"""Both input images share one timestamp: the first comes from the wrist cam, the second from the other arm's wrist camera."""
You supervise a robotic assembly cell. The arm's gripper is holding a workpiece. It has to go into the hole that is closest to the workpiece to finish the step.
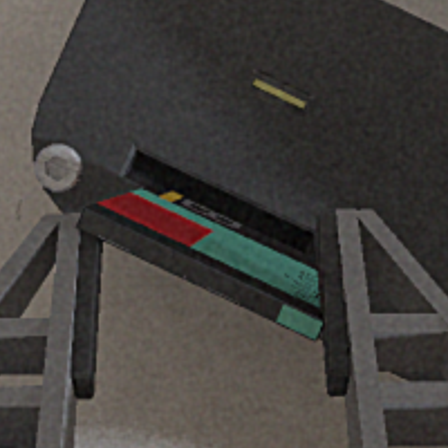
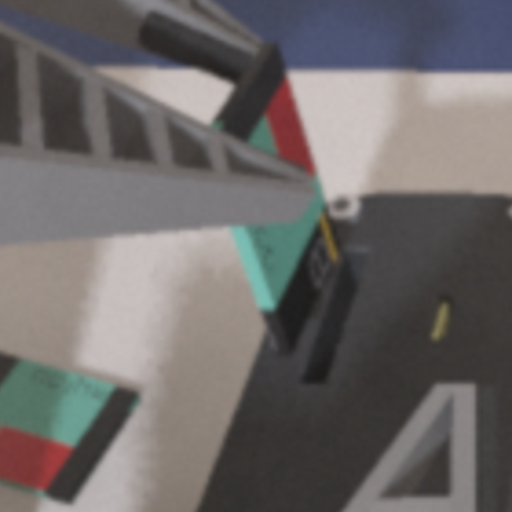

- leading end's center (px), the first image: [245, 235]
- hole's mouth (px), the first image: [224, 208]
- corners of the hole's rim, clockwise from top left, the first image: [135, 149], [326, 240], [313, 267], [122, 177]
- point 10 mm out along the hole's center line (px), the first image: [226, 216]
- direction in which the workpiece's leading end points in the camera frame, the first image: [0.19, -0.13, 0.97]
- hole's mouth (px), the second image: [335, 312]
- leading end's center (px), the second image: [310, 300]
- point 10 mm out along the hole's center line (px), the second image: [318, 261]
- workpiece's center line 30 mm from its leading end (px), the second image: [244, 103]
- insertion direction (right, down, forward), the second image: [0.14, 0.62, 0.78]
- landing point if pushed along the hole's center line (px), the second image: [320, 328]
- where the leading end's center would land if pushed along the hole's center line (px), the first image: [243, 229]

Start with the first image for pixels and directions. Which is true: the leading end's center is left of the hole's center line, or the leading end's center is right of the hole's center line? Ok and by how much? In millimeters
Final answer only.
right, 2.3 mm

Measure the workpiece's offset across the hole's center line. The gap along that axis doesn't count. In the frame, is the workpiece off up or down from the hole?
down

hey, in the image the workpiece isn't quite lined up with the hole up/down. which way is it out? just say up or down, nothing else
down

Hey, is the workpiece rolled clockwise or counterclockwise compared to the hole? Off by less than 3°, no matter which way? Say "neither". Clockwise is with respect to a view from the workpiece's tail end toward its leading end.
neither

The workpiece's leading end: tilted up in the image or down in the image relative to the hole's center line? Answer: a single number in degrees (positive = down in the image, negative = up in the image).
0

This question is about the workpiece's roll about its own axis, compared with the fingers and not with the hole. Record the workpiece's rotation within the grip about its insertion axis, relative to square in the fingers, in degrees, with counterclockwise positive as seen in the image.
-25°

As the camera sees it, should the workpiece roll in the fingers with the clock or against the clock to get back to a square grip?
against the clock

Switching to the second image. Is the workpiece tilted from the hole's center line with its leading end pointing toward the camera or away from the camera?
toward

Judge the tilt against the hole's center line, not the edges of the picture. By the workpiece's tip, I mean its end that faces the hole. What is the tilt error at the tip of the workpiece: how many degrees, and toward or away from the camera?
9° toward the camera

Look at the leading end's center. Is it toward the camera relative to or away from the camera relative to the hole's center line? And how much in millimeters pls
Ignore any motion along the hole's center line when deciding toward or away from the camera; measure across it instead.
toward, 2.1 mm
